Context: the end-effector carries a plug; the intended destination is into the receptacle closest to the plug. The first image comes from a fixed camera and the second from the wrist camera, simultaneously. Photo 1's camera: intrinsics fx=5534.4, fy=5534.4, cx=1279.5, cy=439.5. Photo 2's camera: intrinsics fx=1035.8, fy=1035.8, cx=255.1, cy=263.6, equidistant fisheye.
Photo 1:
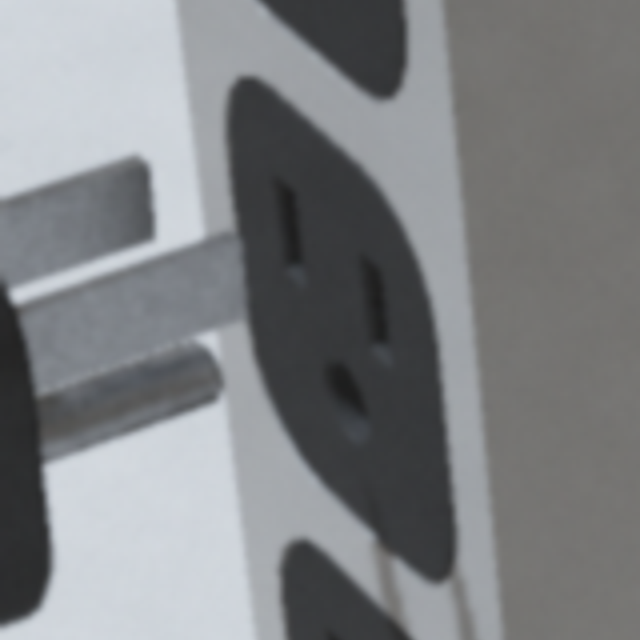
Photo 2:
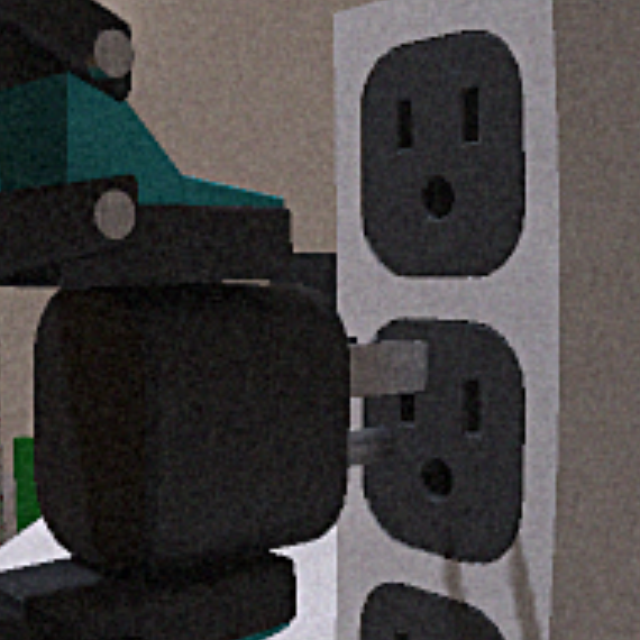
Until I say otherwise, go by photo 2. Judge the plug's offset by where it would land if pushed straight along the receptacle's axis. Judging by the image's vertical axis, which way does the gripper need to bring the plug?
Down
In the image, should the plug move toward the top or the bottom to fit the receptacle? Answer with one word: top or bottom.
bottom
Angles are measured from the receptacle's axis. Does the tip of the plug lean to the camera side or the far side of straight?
It leans to the far side, by 3°.
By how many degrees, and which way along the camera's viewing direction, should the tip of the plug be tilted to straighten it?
3° toward the camera
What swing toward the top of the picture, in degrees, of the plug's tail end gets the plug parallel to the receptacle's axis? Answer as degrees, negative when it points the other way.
-1
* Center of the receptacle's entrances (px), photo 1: (339, 332)
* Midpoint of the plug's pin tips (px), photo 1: (202, 297)
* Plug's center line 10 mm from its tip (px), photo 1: (72, 343)
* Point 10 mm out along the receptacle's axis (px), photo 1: (210, 377)
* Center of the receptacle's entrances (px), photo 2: (437, 439)
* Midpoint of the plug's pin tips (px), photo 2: (386, 400)
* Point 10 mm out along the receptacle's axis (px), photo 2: (385, 448)
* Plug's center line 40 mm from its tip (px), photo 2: (131, 423)
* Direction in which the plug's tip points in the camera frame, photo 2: [0.77, 0.02, 0.63]
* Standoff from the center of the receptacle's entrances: 10 mm
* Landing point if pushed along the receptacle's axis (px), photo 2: (437, 393)
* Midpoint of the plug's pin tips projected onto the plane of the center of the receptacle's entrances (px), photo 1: (330, 253)
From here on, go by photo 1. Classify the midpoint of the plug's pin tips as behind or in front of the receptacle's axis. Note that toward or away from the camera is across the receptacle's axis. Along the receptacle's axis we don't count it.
In front
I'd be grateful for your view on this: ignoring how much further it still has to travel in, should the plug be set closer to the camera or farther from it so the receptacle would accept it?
farther
